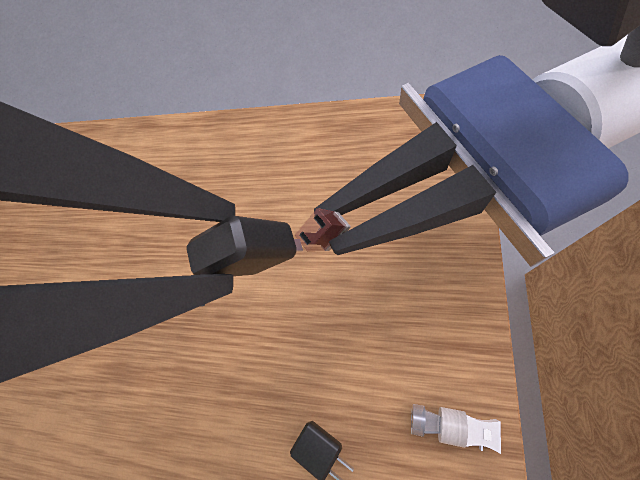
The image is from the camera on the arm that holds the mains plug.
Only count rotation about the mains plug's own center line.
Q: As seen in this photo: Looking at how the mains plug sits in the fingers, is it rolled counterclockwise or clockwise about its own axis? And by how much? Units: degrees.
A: counterclockwise, 21°
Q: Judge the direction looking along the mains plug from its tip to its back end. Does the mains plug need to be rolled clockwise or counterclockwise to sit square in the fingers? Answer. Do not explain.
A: counterclockwise
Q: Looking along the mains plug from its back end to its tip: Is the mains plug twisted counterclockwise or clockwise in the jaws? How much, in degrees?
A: counterclockwise, 21°
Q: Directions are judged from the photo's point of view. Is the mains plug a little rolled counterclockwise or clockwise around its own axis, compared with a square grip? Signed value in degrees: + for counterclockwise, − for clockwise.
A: 21
